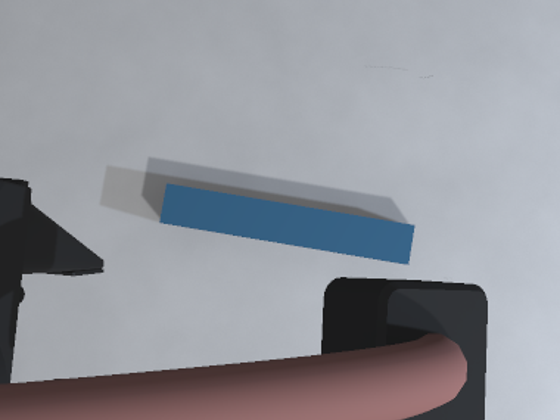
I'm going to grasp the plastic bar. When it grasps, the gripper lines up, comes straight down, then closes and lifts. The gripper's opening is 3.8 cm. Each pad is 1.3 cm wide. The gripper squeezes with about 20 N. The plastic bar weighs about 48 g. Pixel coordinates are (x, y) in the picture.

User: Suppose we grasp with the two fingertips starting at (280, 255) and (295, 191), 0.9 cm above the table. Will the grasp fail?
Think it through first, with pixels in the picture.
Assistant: Way in: clear.
The fingers overlap it by 0.7 cm from their tips.
Width at the pads: 2.3 cm
Once gripped, the pads press on it head-on.
Weight: about 48 g
Center of mass: (287, 224), 0.1 cm horizontally from the middle of where it's gripped
The pads can hold that.
Answer: No
